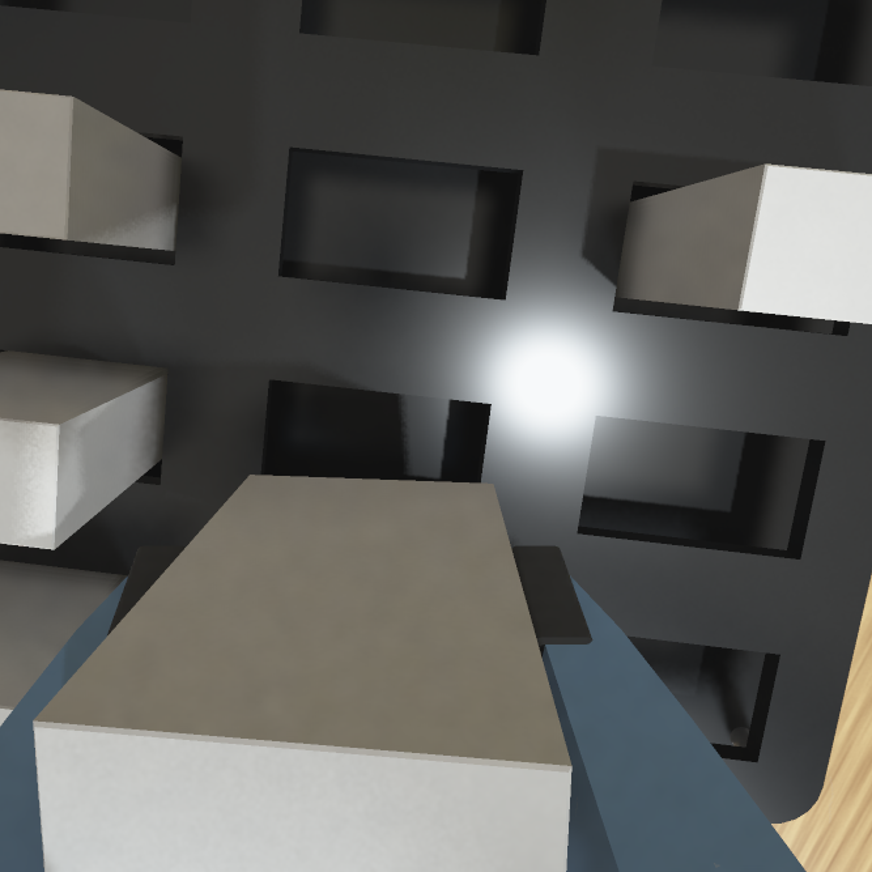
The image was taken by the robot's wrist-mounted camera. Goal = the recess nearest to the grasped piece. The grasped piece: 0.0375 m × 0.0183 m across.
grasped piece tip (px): (369, 535)
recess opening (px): (373, 451)
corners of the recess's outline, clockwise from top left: (269, 379), (491, 403), (475, 521), (258, 496)
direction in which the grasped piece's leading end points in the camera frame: [0.12, -0.15, 0.98]
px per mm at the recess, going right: 5.1
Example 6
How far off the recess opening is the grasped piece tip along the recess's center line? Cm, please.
Hard to tell from nearly end-on: roughly 2.10 to 3.60 cm. A side view would help.
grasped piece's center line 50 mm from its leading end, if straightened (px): (356, 762)
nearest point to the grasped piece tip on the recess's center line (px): (370, 497)
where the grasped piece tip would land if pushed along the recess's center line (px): (371, 481)
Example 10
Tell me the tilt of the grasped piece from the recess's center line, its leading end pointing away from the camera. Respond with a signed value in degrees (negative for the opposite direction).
-1
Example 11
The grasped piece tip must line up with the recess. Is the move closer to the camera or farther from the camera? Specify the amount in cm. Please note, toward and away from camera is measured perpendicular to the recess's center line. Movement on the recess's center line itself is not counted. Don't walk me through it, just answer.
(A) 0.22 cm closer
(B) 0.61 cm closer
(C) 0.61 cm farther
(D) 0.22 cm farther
B
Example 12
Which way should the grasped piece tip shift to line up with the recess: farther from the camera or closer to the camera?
closer
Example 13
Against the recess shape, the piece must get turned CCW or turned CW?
CW
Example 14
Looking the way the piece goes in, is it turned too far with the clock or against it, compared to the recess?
Against it
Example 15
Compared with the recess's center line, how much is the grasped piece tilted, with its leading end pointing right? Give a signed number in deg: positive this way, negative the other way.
+4
